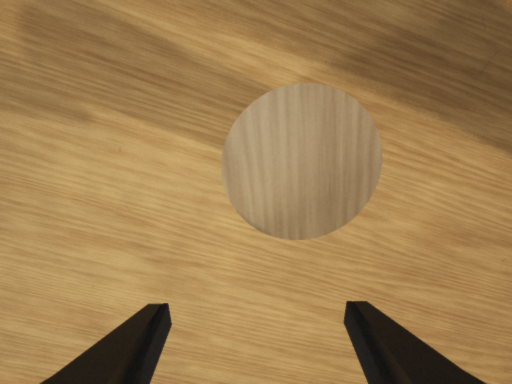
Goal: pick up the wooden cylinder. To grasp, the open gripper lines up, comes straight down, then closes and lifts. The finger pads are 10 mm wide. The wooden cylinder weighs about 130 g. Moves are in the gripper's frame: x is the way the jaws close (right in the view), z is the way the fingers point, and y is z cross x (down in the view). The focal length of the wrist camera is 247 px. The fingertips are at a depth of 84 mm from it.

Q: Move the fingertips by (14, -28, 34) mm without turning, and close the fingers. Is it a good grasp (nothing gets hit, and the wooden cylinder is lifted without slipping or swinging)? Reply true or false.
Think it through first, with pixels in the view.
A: Open fingertips: (219, 200) and (356, 198)
Their height above the table: 80 mm
Way in: clear.
The fingers overlap it by 22 mm from their tips.
Width at the pads: 44 mm
Once gripped, the pads press on it about 20° from head-on.
Weight: about 130 g
Center of mass: (283, 144), 19 mm horizontally from the middle of where it's gripped
The pads can hold that.
Answer: true
